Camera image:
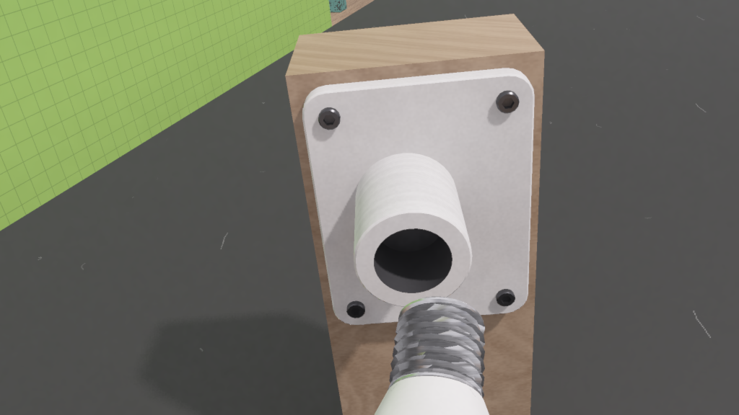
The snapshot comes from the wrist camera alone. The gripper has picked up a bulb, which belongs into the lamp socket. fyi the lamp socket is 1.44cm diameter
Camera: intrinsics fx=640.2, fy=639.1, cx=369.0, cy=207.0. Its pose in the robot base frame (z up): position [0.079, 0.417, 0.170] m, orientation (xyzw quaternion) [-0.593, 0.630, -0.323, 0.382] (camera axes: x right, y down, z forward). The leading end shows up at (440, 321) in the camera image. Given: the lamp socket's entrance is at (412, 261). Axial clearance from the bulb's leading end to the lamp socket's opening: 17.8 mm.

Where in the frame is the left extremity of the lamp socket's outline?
(374, 266)

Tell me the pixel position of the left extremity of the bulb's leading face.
(398, 319)

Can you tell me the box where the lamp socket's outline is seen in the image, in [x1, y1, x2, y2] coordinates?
[373, 228, 452, 293]

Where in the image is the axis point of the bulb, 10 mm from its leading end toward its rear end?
(436, 377)

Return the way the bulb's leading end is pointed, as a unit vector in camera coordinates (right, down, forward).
[0.14, -0.70, 0.70]

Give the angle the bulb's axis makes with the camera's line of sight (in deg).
54.9

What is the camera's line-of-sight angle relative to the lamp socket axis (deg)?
35.1

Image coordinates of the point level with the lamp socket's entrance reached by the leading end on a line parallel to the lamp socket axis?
(431, 257)

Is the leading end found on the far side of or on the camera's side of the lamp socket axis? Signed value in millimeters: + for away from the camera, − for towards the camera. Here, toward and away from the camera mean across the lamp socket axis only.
-1

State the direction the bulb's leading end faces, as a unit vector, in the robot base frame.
[0.96, -0.17, 0.24]

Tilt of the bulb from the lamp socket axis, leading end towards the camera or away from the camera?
Towards

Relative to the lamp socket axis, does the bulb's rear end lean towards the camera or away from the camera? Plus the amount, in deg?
13.8° away

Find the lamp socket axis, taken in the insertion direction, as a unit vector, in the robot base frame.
[1.00, 0.00, 0.00]
